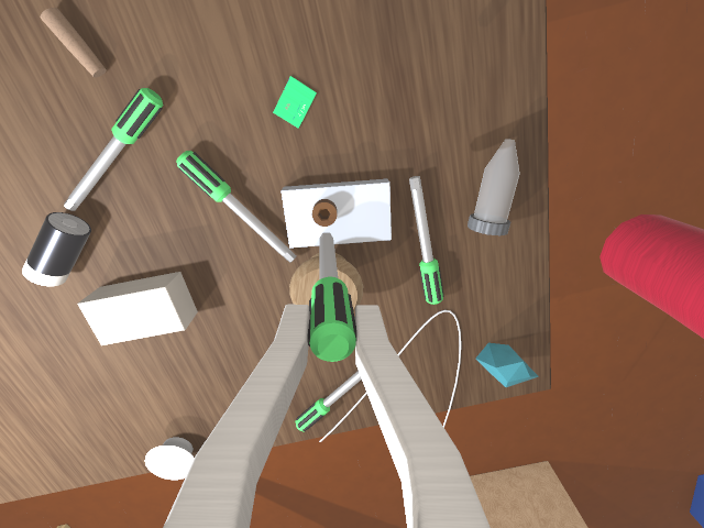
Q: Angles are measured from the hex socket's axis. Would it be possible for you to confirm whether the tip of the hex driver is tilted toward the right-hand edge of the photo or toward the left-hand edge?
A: It is tilted toward the left-hand edge.
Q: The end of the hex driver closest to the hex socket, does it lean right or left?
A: It leans left.
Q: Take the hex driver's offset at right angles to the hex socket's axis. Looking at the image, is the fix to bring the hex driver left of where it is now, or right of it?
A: The fix is to bring it left.
